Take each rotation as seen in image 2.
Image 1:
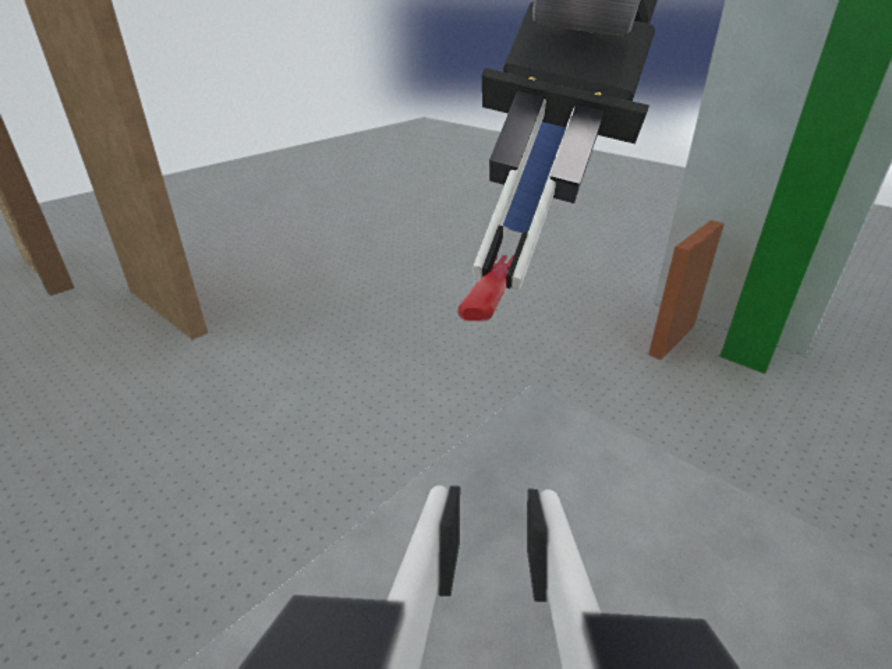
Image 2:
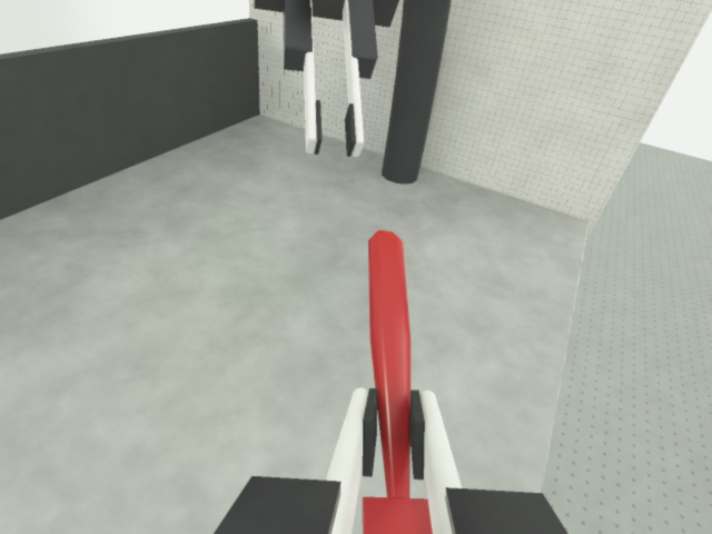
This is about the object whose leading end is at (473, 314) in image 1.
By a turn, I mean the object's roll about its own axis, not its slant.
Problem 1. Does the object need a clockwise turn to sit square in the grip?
no
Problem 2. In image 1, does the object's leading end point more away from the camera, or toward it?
toward
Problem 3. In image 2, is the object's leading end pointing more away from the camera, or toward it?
away
